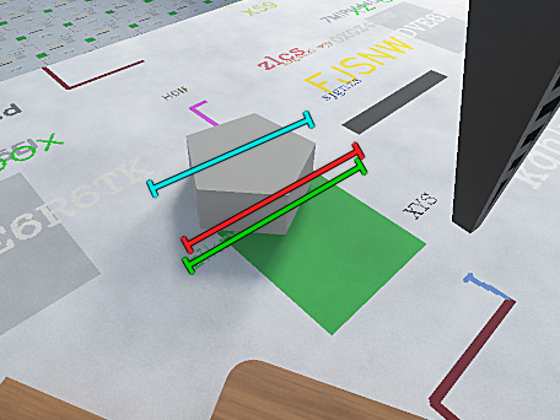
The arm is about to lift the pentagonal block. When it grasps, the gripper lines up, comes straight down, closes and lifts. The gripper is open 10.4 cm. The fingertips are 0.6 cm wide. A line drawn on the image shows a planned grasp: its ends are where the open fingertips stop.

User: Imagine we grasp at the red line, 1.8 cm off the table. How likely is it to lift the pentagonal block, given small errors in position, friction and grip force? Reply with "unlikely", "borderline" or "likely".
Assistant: unlikely
